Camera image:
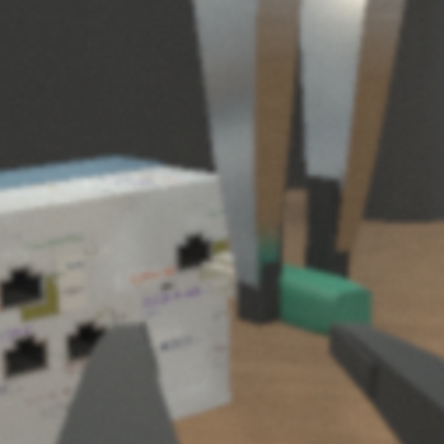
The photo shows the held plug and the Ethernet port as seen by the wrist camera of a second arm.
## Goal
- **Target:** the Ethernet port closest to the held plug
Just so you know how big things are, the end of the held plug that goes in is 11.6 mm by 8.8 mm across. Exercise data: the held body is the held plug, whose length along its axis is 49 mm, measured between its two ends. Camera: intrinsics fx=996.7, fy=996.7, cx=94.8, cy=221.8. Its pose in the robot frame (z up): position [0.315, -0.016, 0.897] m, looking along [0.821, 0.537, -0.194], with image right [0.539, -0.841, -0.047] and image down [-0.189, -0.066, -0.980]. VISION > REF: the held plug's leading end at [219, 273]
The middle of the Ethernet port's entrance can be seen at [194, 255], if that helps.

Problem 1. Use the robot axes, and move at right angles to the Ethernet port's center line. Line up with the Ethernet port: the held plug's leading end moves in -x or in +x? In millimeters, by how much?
+x, 0.4 mm
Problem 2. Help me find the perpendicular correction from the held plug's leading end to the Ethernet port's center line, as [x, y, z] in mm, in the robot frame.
[0.4, -0.2, 3.3]
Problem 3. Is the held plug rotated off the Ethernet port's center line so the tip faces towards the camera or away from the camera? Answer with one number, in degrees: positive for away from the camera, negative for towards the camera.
2
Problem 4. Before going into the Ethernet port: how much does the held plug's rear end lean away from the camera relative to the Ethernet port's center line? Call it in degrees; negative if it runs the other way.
-2
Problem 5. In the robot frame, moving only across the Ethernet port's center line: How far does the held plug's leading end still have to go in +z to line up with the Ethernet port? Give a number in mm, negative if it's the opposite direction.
3.3
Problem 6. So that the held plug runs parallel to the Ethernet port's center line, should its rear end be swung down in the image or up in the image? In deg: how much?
up, 1 degree
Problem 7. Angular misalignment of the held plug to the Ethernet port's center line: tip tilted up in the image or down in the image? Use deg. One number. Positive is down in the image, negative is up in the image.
-1
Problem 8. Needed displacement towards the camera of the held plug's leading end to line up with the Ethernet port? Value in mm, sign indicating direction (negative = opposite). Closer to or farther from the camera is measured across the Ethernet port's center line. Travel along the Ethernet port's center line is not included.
0.8
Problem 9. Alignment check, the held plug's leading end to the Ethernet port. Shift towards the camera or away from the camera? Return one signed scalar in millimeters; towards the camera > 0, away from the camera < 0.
0.8
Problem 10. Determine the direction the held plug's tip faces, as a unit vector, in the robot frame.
[0.44, 0.90, 0.00]
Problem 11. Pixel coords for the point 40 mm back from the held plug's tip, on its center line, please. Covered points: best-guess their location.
[324, 305]
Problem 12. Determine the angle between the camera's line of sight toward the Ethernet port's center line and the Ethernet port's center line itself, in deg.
41 degrees
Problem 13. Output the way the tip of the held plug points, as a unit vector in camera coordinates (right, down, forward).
[-0.52, -0.14, 0.84]
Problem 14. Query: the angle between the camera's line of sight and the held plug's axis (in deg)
40 degrees
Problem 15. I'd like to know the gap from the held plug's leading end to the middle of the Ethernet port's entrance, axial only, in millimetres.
11.1 mm
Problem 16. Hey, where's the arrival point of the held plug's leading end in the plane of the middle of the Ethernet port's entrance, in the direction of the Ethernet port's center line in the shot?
[193, 266]
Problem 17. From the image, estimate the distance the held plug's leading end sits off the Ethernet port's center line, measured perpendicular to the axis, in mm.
3.4 mm
